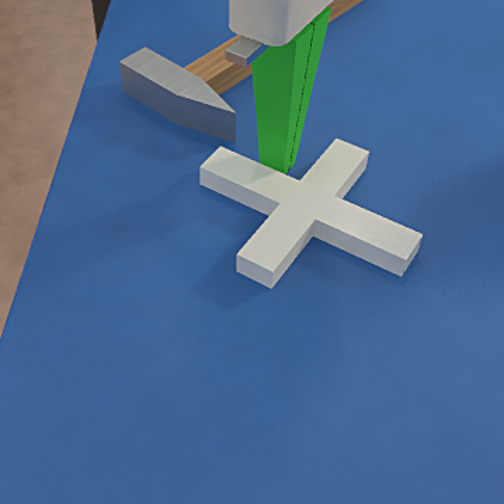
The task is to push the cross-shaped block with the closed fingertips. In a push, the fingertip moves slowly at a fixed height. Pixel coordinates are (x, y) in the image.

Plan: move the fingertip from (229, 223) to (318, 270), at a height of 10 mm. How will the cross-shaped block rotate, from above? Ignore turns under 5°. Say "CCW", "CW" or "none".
CCW
